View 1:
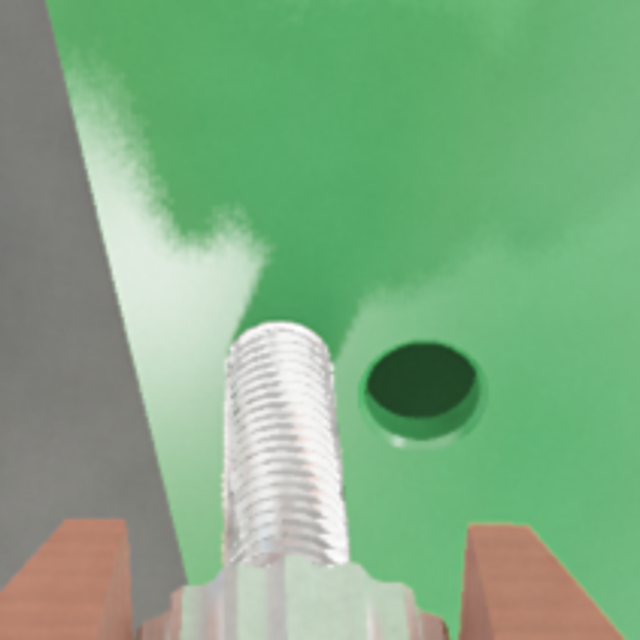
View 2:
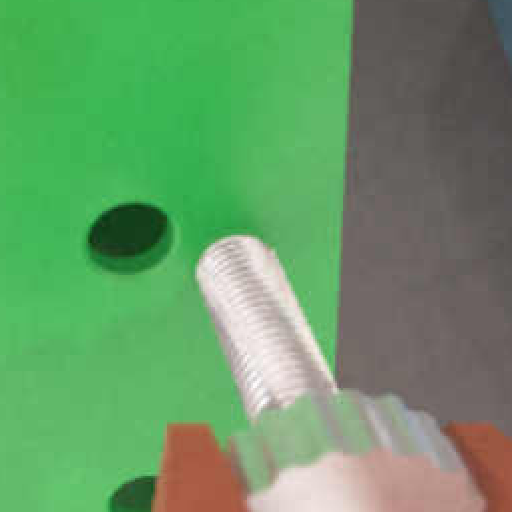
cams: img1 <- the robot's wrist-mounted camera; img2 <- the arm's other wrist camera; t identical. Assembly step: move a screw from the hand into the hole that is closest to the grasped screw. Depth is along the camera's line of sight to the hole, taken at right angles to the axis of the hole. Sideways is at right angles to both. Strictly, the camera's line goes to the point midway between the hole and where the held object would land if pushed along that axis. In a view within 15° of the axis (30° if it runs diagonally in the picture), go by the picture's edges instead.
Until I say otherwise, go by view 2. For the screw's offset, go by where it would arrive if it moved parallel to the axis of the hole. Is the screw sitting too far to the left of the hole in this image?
No

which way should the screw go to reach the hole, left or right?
left

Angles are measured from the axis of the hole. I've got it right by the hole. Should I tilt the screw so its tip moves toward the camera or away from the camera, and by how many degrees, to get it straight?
Tip toward the camera, 3°

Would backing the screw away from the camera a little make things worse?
Yes
